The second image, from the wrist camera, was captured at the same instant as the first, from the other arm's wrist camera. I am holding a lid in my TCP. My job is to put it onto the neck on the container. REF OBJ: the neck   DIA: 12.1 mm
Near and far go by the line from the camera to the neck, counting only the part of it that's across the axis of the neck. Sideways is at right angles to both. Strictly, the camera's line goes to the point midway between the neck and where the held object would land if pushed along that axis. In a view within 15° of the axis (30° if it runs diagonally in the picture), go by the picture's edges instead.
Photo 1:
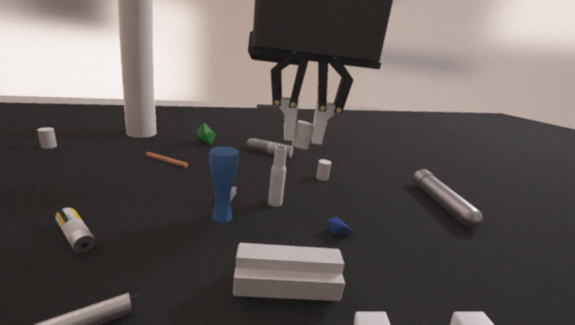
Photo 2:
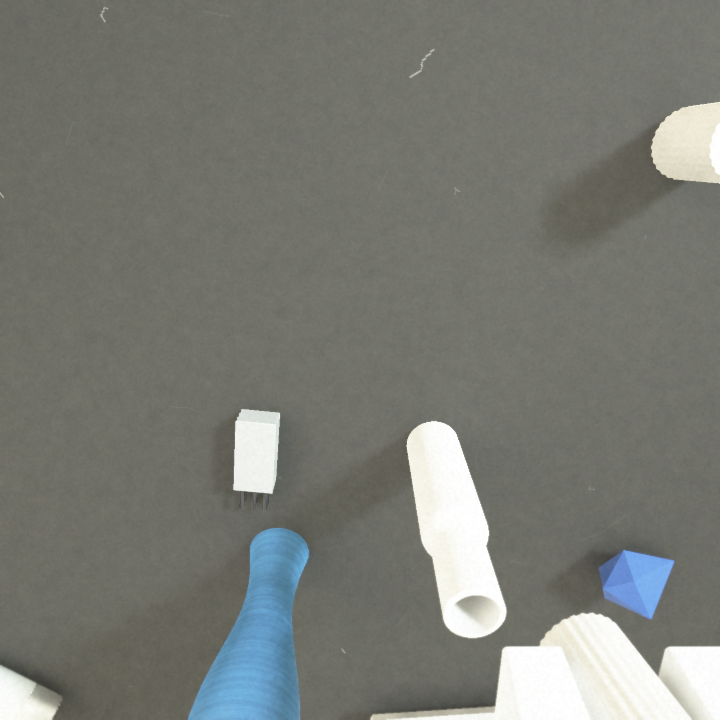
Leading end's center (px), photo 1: [299, 146]
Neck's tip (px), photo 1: [281, 147]
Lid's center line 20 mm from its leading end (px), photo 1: [305, 127]
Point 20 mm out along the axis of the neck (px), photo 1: [283, 128]
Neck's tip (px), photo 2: [474, 614]
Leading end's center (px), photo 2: [579, 651]
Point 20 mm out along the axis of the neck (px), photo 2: [499, 715]
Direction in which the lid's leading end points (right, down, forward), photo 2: [-0.13, -0.27, 0.95]
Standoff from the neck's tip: 5 mm
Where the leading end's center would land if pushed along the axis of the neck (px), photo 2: [569, 629]
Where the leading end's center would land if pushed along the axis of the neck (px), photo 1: [299, 150]
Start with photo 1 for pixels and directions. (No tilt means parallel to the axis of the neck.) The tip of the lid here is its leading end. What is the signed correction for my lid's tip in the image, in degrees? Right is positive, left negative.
8°
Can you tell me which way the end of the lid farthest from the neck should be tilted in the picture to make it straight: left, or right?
Left
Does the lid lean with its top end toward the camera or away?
away
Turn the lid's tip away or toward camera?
away
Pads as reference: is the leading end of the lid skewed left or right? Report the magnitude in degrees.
Left, 8 degrees
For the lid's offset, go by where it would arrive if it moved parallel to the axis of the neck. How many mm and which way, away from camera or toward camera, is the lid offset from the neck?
4 mm toward the camera.
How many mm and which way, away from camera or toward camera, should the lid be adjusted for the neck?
4 mm away from the camera.
